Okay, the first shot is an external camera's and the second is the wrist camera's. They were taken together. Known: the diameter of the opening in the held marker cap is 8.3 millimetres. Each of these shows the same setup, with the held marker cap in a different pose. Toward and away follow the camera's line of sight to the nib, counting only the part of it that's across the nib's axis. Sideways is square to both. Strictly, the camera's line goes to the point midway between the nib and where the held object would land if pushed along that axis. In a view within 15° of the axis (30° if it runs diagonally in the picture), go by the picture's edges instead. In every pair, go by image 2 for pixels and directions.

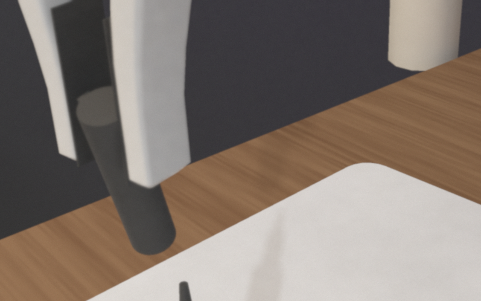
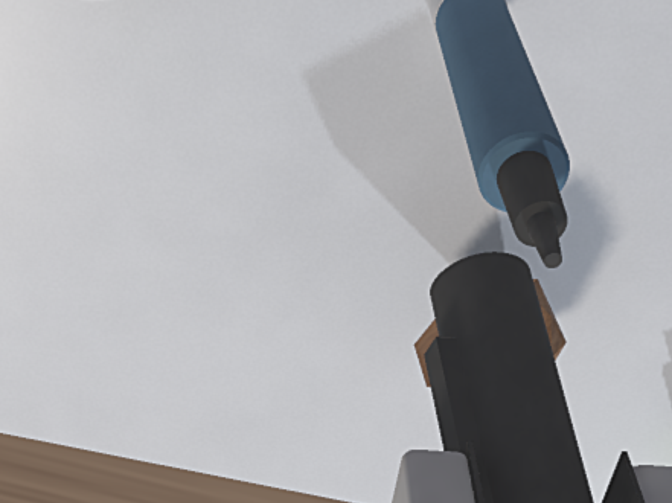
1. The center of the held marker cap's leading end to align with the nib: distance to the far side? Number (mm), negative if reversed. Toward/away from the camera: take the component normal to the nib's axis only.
6.5
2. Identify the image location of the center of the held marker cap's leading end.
[479, 281]
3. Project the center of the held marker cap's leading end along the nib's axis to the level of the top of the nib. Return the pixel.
[469, 242]

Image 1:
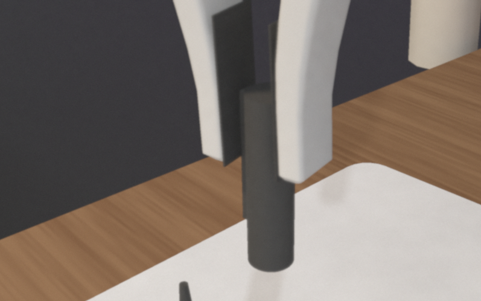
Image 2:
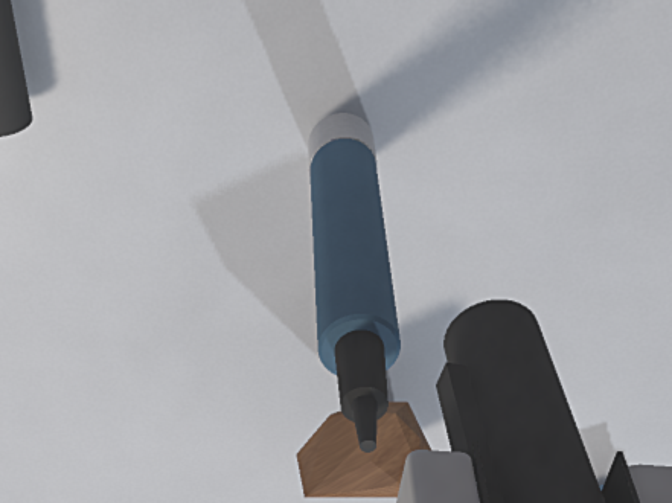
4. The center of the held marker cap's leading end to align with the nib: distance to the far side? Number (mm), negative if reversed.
15.4
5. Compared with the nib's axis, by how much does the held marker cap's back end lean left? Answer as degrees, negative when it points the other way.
-2
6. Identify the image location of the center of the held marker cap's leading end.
[490, 337]
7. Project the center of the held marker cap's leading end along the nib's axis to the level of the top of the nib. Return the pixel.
[490, 335]
